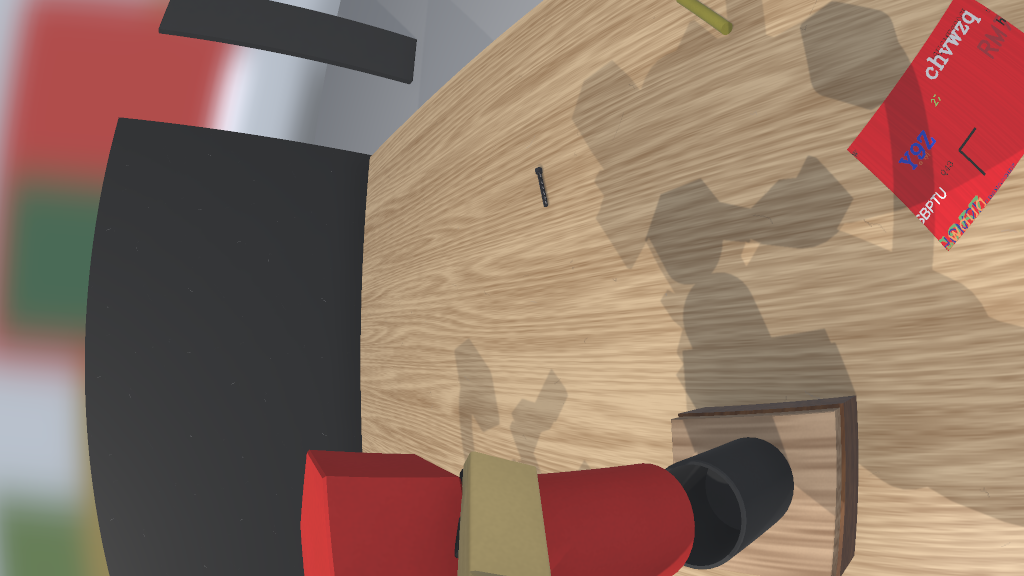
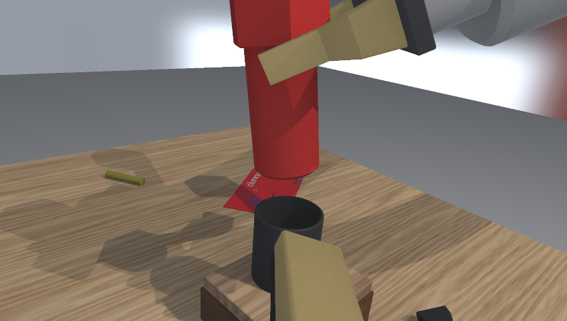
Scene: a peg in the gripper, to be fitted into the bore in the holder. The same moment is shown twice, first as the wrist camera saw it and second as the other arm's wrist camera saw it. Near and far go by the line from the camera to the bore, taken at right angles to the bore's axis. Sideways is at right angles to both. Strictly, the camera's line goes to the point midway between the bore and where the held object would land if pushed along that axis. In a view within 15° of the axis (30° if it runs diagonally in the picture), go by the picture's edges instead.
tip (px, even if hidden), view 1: (651, 521)
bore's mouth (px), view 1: (693, 516)
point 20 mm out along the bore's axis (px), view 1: (651, 537)
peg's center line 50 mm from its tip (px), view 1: (469, 555)
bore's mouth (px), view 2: (289, 211)
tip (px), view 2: (286, 168)
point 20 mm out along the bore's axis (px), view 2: (293, 174)
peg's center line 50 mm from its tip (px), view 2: (281, 61)
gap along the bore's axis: 21.2 mm
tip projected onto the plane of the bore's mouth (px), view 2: (283, 206)
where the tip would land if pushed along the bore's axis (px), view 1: (695, 500)
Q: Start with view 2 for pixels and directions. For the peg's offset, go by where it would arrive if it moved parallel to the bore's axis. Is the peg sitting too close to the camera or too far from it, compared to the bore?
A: Too far
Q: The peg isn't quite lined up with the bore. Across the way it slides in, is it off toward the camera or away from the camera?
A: away
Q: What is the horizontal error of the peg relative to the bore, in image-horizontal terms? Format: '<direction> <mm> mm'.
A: left 3.2 mm
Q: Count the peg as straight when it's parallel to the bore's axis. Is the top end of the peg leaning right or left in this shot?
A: Left.
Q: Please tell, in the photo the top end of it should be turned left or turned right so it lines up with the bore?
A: right
